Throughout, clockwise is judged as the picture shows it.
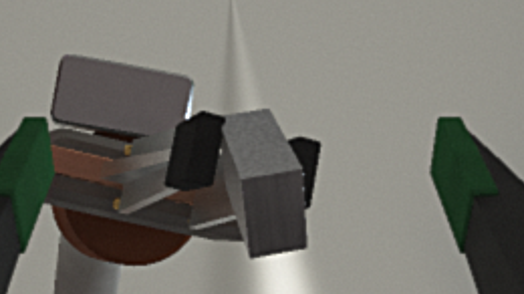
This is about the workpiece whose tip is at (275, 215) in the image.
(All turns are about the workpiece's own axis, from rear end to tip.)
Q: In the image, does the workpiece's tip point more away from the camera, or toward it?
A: Toward

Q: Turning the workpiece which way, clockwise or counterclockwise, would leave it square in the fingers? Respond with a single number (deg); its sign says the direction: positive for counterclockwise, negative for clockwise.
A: -25

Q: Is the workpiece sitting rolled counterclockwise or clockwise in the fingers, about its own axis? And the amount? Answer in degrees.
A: Counterclockwise, 25°
